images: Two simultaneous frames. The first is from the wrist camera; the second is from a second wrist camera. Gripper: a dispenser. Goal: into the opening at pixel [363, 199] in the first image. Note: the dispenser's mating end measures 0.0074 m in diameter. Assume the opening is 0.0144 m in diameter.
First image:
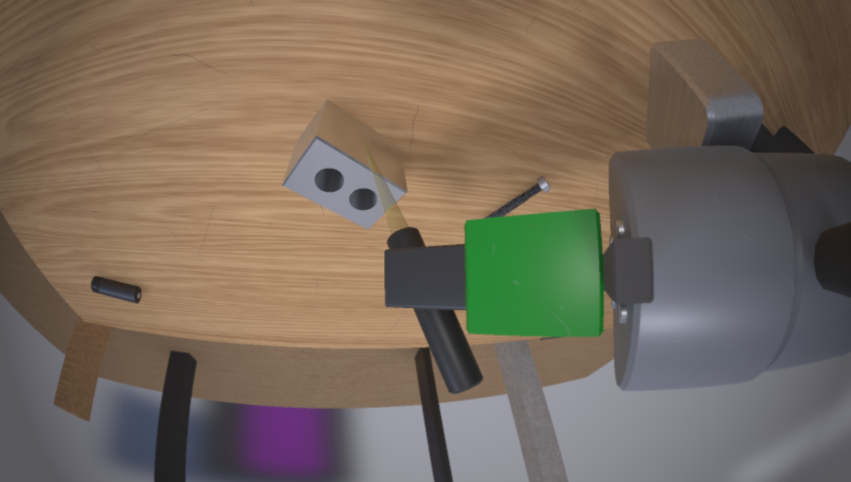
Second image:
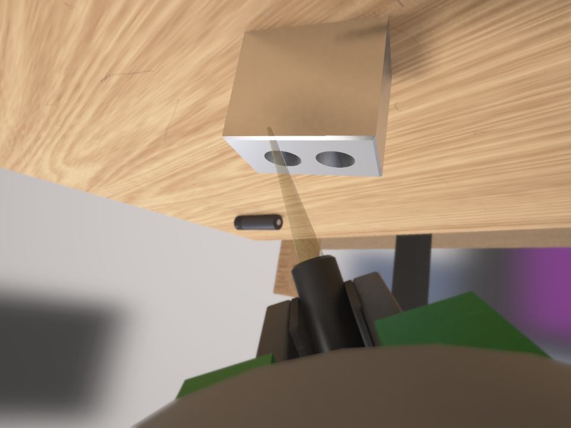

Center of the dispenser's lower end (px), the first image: (366, 148)
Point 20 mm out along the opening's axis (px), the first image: (363, 227)
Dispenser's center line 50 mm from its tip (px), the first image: (407, 247)
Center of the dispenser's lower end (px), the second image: (268, 128)
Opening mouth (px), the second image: (335, 159)
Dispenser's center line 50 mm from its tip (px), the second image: (318, 280)
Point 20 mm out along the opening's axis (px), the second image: (328, 212)
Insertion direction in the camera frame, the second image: [0.15, -0.96, 0.24]
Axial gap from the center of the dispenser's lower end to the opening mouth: 0.5 mm
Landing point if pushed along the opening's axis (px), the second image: (268, 126)
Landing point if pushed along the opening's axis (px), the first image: (366, 147)
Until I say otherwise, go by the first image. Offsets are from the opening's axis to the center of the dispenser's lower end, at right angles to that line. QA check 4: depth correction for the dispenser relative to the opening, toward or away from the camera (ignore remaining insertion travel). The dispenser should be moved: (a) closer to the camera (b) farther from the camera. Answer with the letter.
b
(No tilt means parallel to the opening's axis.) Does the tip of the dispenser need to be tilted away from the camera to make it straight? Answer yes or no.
yes
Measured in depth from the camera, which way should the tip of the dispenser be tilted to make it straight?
Away from the camera
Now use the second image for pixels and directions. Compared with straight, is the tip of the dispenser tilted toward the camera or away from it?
The tip is tilted 4° away from the camera.
